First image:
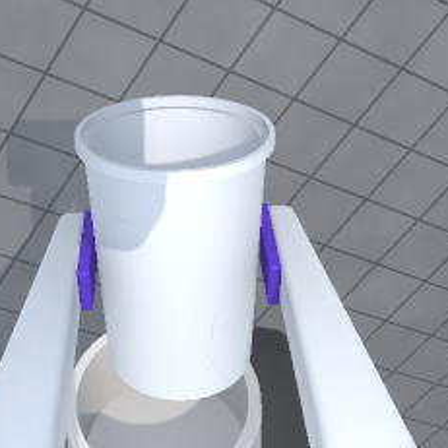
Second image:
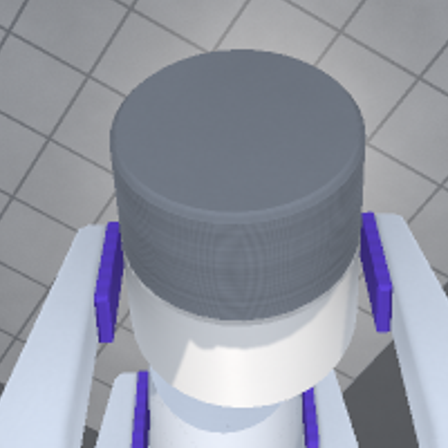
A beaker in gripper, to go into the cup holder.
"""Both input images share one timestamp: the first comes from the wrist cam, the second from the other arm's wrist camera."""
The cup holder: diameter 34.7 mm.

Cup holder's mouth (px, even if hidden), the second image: x=243, y=299
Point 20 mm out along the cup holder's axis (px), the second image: x=246, y=373
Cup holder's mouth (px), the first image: x=162, y=394
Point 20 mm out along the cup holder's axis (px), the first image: x=157, y=321
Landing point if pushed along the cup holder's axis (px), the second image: x=221, y=300
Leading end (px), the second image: x=223, y=349
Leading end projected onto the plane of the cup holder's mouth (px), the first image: x=181, y=393
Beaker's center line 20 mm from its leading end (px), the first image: x=177, y=252
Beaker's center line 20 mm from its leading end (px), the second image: x=225, y=394
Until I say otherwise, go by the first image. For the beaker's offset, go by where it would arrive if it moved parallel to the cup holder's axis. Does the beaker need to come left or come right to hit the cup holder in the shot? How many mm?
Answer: Left, 4 mm
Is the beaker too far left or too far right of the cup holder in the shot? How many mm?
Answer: Right, 4 mm
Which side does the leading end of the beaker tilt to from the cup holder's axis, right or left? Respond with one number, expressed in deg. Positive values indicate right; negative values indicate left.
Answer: -1
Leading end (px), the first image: x=179, y=347
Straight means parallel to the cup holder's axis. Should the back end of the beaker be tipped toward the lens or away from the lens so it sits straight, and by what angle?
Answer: Toward the lens, 13°
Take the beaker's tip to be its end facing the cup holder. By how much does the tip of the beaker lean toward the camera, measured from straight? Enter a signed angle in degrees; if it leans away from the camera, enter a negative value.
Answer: 13°
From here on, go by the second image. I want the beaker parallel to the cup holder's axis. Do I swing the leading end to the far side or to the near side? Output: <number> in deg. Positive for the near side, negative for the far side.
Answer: -13
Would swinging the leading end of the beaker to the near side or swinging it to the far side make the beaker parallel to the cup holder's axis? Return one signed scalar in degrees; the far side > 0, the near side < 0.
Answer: 13
